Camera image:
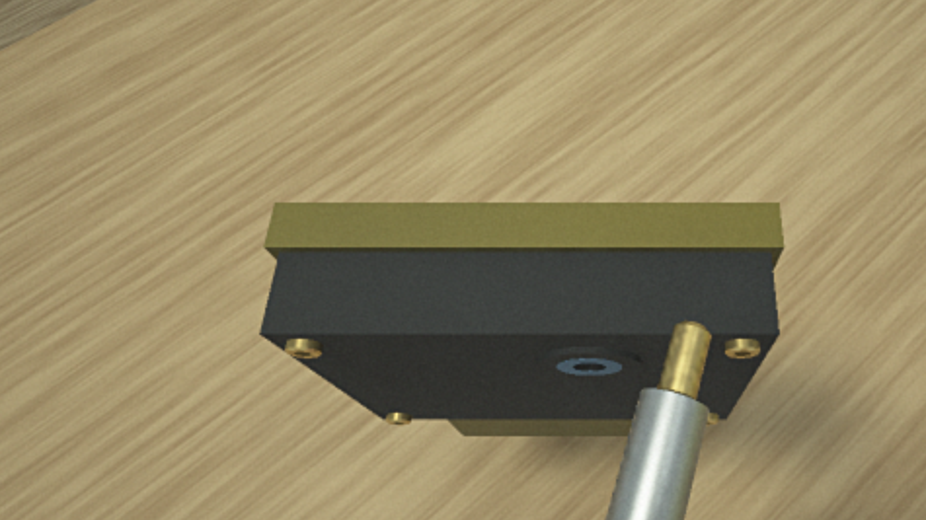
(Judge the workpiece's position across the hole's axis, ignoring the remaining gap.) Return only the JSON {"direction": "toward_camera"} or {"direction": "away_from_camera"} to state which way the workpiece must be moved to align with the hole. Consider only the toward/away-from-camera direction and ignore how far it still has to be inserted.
{"direction": "away_from_camera"}

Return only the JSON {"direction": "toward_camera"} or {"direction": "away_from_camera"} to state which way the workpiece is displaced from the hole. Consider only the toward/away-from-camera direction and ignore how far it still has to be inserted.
{"direction": "toward_camera"}

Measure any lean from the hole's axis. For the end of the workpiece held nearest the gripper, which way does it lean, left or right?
left

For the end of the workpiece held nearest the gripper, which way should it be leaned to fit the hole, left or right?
right

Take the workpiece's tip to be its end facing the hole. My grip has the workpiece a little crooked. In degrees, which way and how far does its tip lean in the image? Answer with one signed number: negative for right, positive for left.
-16°

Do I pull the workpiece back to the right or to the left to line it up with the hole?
left
